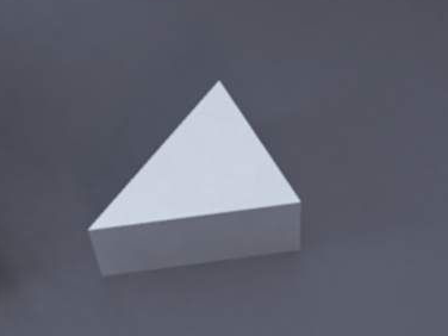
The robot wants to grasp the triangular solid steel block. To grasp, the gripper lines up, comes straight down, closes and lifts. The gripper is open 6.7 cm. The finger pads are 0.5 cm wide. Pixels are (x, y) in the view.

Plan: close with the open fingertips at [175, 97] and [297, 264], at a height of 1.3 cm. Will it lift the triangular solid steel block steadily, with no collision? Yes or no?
Yes
